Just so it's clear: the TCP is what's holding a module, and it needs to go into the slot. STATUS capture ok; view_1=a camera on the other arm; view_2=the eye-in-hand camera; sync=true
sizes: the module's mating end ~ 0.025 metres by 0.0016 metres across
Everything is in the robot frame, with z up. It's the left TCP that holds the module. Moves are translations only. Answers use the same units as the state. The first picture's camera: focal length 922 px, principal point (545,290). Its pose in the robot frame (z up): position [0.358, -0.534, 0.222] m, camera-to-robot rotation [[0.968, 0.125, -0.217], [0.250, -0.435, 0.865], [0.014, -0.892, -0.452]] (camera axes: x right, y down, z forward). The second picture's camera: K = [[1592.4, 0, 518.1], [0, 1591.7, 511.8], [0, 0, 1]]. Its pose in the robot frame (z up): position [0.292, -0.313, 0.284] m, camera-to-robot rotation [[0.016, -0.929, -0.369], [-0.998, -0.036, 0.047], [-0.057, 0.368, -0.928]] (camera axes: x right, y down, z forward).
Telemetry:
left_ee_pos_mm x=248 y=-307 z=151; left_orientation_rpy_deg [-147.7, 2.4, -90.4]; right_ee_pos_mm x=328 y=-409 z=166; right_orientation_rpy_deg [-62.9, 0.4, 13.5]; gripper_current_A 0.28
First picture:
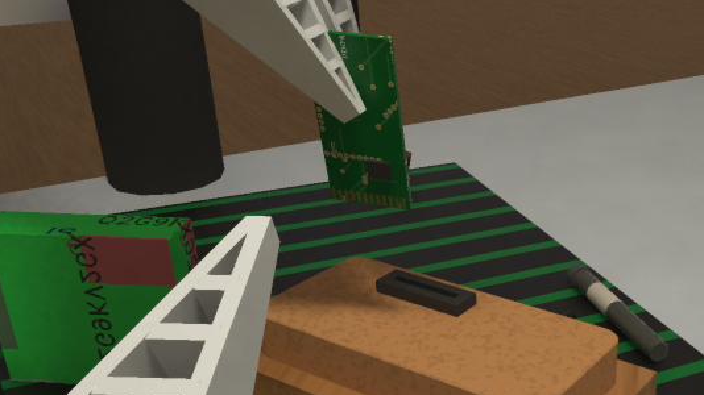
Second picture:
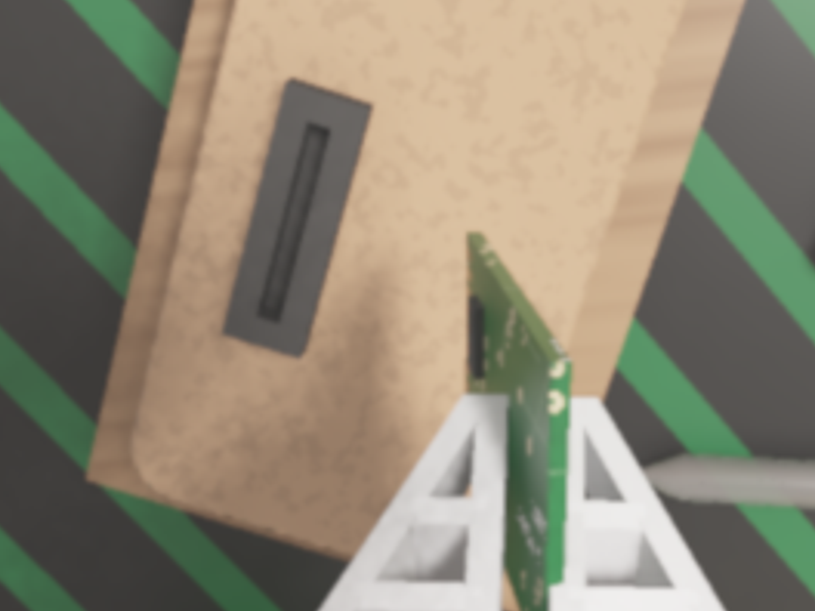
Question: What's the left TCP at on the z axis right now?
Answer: 151 mm

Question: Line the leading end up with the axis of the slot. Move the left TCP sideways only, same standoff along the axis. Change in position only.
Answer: x=4 y=27 z=0

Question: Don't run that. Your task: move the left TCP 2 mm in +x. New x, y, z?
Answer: x=250 y=-307 z=151
